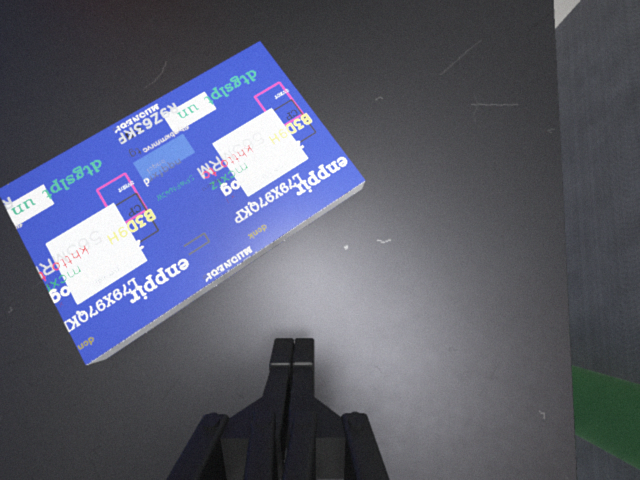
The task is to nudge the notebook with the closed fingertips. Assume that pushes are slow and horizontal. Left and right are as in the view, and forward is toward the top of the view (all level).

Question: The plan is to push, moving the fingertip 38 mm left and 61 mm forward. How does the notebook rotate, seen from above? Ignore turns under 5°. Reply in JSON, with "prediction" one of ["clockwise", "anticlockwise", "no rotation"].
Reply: {"prediction": "no rotation"}
